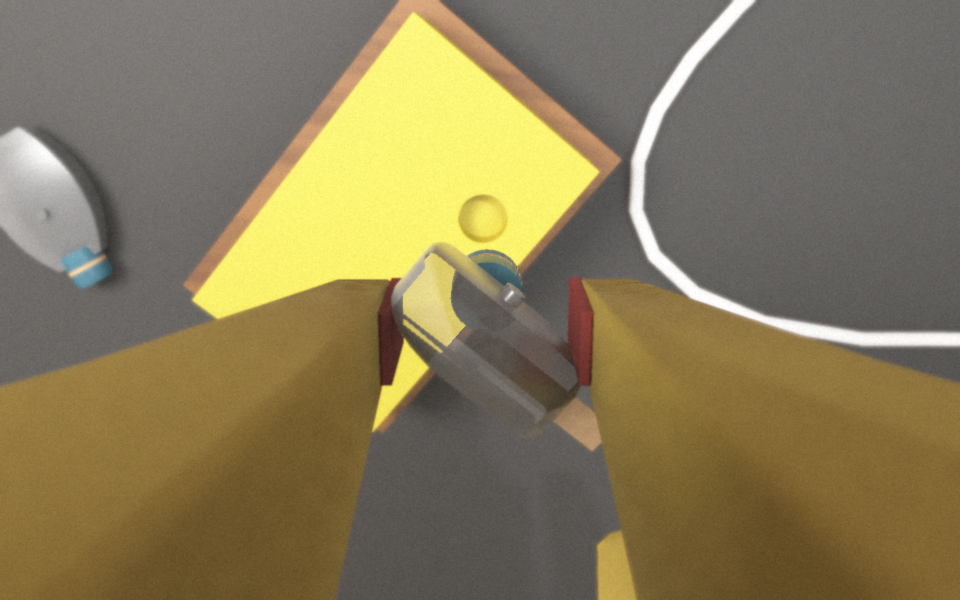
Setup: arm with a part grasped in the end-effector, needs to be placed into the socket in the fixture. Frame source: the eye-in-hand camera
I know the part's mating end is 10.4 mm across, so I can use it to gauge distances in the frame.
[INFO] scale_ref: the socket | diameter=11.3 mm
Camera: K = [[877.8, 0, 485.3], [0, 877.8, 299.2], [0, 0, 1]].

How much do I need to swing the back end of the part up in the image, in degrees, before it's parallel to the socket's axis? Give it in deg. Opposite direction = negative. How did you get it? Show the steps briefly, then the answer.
Tip at (487, 280)
30 mm back along its center line: (487, 345)
If it were straight, that would be at (487, 347)
The difference has a component of 1.6 px up in the image
At about 7.87 px/mm, that's 1.6 / 7.87 = 0.2 mm
Its back end leans asin(0.2 / 30) = 0° that way
Answer: 0
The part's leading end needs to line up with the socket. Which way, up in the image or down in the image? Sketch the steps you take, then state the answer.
Tip at (487, 280), socket at (483, 218)
Gap along the axis ≈ 66.2 mm
Pushed straight in, it lands at (487, 200)
Its miss has a component of 18.4 px up in the image
Scale that way ≈ 4.38 px/mm
Offset = 18.4 / 4.38 = 4.2 mm
Answer: down
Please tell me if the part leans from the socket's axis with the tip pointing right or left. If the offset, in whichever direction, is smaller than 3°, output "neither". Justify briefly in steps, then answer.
Tip at (487, 280)
30 mm back along its center line: (487, 345)
If it were straight, that would be at (487, 347)
The difference has a component of 0.3 px right
At about 8.36 px/mm, that's 0.3 / 8.36 = 0.0 mm
Its back end leans asin(0.0 / 30) = 0° that way
Answer: neither
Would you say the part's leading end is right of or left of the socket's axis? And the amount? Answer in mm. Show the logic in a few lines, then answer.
Tip at (487, 280), socket at (483, 218)
Gap along the axis ≈ 66.2 mm
Pushed straight in, it lands at (487, 200)
Its miss has a component of 4.1 px right
Scale that way ≈ 4.44 px/mm
Offset = 4.1 / 4.44 = 0.9 mm
Answer: right, 0.9 mm
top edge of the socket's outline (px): (483, 194)
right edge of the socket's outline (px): (507, 218)
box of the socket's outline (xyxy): [458, 194, 507, 243]
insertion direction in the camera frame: [0.00, -0.29, 0.96]
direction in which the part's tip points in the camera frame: [0.00, -0.28, 0.96]
